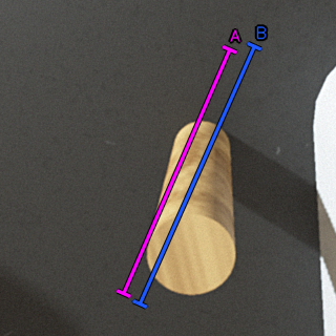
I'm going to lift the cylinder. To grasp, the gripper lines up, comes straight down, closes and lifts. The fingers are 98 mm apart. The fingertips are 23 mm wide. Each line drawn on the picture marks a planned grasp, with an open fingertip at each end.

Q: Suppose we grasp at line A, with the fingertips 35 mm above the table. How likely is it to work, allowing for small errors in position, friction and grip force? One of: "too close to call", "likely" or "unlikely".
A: likely
